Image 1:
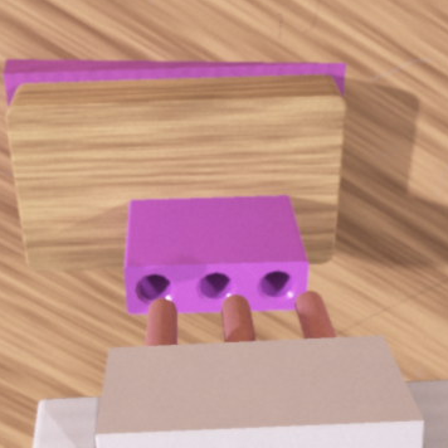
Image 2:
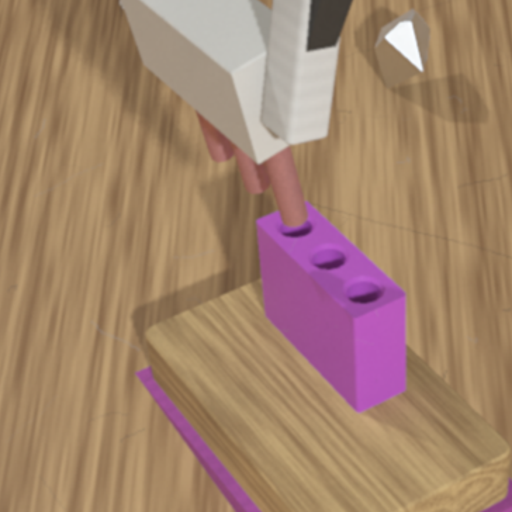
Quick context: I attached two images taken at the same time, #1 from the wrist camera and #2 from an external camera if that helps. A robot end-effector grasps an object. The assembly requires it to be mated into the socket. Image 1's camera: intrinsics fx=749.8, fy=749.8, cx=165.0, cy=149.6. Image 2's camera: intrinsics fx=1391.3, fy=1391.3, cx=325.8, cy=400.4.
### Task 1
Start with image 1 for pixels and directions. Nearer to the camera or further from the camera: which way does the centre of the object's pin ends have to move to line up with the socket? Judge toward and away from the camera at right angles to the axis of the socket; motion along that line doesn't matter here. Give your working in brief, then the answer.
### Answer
Image 1: leading end at (235, 307), socket at (216, 288)
Image 2: leading end at (257, 184), socket at (328, 256)
Let g be the gap along the axis, d the offset away from image 1's camera, and s the offset to the right in image 1
s ≈ 3.1 mm
In image 1 it looks 3.3 mm out along the axis: 0.62 g + 0.78 d - 0.01 s = 3.3
In image 2 it looks -12.0 mm across the axis (right is positive): 0.81 d - 0.59 s = -12.0
Solving: g = 21.2 mm, d = -12.6 mm
Final answer: Further

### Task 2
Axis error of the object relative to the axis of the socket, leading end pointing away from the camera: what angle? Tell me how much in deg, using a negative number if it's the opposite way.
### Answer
+10

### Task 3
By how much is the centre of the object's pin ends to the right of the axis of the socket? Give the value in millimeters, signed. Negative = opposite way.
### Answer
+3.1

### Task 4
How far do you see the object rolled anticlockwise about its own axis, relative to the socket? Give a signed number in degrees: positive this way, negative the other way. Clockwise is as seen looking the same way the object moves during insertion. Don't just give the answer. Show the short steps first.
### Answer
Across its leading end, its midline runs from (149, 311) to (322, 303)
Matched to the socket, that would run from (149, 308) to (322, 305)
So it's rolled about 2° anticlockwise
Final answer: +2
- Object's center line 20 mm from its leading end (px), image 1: (246, 379)
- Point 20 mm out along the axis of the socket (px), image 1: (223, 361)
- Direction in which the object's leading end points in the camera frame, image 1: [0.02, -0.30, 0.95]
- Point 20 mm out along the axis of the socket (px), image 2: (324, 170)
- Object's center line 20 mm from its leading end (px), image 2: (231, 96)
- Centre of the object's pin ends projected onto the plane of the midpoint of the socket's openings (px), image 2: (266, 276)
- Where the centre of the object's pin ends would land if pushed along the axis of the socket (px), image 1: (226, 233)

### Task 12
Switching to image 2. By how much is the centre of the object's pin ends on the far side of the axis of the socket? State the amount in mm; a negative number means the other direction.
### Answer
-4.7

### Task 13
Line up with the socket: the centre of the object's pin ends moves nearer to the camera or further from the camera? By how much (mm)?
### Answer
Further, 4.7 mm
